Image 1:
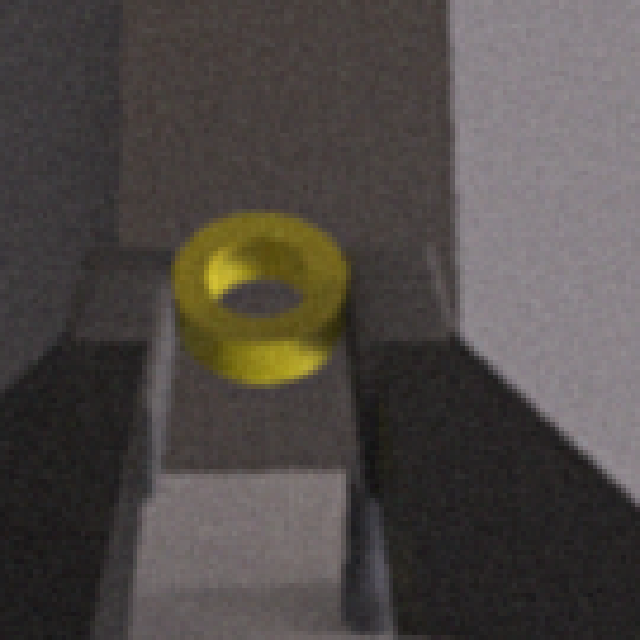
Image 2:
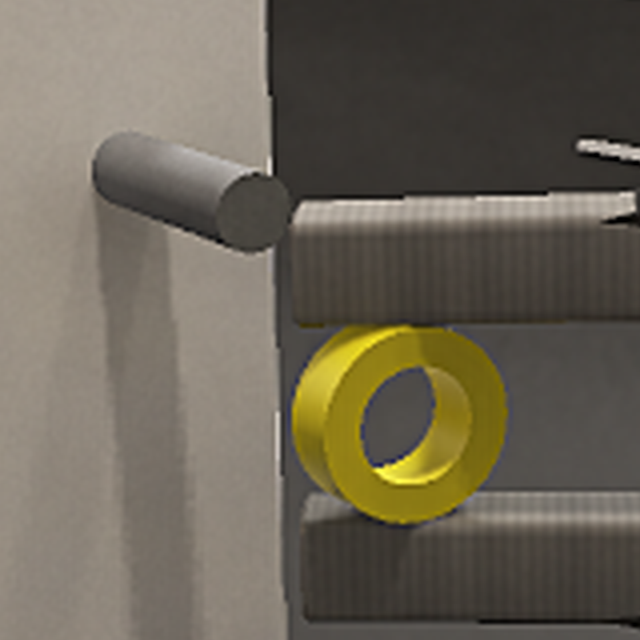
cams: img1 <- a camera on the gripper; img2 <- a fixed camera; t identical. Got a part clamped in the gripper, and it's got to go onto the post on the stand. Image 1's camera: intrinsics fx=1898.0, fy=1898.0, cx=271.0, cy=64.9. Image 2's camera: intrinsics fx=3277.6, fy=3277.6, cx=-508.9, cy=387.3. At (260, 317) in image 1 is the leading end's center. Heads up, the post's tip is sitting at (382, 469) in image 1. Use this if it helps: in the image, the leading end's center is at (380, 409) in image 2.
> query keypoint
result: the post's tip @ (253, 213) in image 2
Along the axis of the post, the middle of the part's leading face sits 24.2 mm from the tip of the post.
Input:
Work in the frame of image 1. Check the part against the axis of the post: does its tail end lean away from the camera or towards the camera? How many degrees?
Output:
1° away

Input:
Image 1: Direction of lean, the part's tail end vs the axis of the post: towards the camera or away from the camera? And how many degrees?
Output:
1° away

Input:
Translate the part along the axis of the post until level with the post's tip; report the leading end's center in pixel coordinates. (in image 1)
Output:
(260, 463)

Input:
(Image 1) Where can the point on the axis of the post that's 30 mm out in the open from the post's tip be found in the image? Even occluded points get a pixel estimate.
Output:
(395, 284)

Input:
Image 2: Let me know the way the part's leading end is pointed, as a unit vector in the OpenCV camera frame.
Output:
[-0.23, -0.21, 0.95]

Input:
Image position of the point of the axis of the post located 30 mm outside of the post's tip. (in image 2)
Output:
(422, 272)

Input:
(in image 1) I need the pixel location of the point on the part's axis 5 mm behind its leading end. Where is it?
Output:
(260, 283)

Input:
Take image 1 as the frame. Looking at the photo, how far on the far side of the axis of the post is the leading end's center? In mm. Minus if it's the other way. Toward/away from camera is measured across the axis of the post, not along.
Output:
0.1

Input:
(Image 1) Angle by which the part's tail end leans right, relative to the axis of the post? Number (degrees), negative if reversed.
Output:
0

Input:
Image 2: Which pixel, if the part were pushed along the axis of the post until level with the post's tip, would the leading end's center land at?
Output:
(250, 352)

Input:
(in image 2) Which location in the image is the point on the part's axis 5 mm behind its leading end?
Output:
(410, 423)

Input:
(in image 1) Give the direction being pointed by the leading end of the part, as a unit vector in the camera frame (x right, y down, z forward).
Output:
[0.00, 0.74, 0.67]
